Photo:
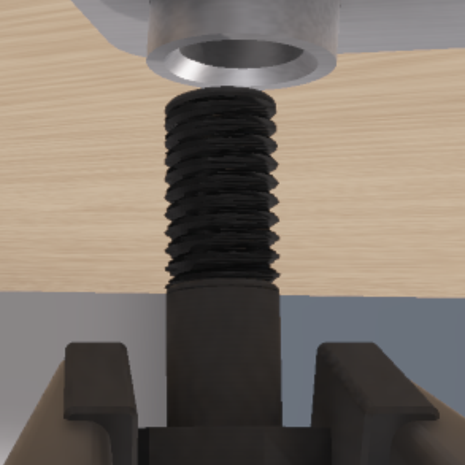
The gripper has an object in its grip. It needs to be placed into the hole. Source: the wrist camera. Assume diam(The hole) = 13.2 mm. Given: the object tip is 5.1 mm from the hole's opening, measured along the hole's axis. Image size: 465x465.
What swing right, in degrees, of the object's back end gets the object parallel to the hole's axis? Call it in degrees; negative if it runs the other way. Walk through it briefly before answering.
Tip at (219, 104)
30 mm back along its center line: (223, 391)
If it were straight, that would be at (203, 391)
The difference has a component of 20.4 px right
At about 9.79 px/mm, that's 20.4 / 9.79 = 2.1 mm
Its back end leans asin(2.1 / 30) = 4° that way, so its tip points left
Final answer: -4
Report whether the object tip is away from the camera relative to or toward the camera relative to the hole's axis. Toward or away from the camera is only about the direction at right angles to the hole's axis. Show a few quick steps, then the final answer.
Tip at (219, 104), hole at (240, 64)
Gap along the axis ≈ 5.1 mm
Pushed straight in, it lands at (222, 56)
Its miss has a component of 7.7 px toward the camera
Scale that way ≈ 2.93 px/mm
Offset = 7.7 / 2.93 = 2.6 mm
Final answer: toward
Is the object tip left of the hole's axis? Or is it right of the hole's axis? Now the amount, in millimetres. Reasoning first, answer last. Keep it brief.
Tip at (219, 104), hole at (240, 64)
Gap along the axis ≈ 5.1 mm
Pushed straight in, it lands at (222, 56)
Its miss has a component of 18.0 px left
Scale that way ≈ 9.56 px/mm
Offset = 18.0 / 9.56 = 1.9 mm
Final answer: left, 1.9 mm
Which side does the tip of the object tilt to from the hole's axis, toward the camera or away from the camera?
away
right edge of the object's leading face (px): (275, 102)
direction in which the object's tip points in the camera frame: [0.00, -1.00, 0.09]
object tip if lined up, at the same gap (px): (237, 111)
